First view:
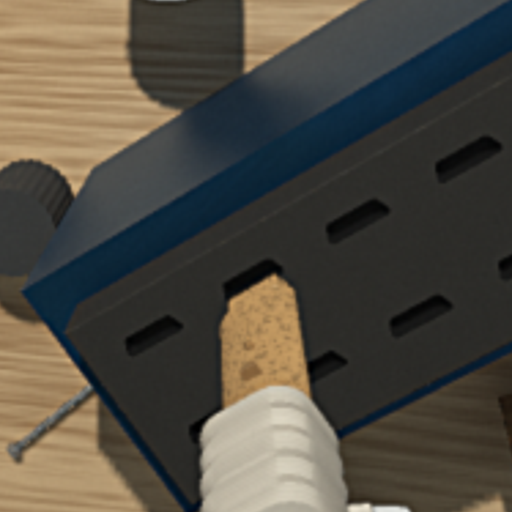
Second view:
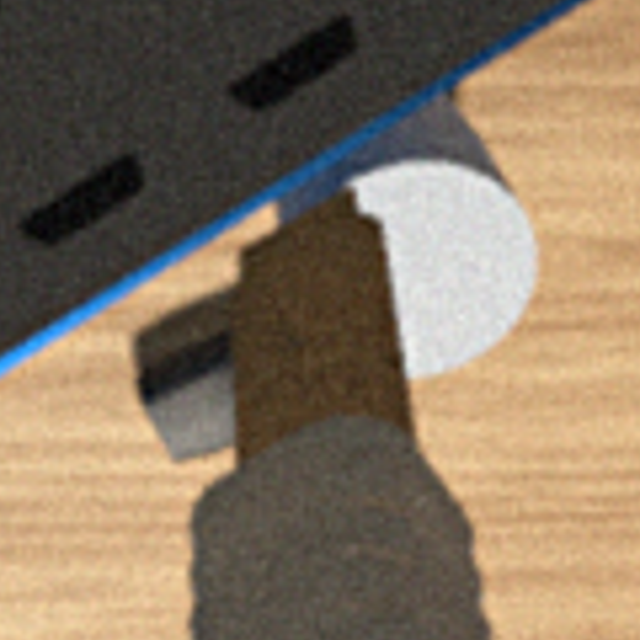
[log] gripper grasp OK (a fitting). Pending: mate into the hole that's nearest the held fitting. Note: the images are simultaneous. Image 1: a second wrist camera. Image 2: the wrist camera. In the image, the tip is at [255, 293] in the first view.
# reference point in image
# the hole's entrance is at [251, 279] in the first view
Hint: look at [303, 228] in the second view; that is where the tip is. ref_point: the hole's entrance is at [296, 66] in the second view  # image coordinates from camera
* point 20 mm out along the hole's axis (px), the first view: [242, 336]
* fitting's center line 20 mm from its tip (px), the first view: [262, 365]
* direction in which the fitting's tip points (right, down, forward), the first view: [0.01, -0.35, 0.94]
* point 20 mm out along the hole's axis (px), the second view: [338, 197]
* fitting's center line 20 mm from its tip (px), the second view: [317, 375]
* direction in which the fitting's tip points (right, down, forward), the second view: [0.01, -0.35, 0.94]
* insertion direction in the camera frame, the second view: [-0.10, -0.40, 0.91]
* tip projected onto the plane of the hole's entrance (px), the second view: [273, 124]
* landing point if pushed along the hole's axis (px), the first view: [262, 251]
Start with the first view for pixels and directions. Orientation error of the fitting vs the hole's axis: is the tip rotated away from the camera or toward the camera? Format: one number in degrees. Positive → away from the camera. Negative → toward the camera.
-2
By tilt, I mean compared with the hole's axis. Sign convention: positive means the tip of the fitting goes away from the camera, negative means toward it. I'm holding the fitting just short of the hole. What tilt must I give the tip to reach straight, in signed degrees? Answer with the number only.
2
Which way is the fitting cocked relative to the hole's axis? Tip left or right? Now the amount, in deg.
left, 7°
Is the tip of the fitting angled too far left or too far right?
Too far left
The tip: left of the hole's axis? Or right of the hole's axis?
right
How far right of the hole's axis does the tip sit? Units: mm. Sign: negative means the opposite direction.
+1
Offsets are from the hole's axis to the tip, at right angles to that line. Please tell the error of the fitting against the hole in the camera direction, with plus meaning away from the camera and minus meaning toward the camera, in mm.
-5 mm
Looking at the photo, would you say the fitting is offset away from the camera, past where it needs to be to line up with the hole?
No
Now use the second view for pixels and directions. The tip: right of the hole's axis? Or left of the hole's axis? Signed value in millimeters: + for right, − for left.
-3
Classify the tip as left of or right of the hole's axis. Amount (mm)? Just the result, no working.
left, 3 mm
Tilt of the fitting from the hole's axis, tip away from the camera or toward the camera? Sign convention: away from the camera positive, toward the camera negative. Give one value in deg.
+5
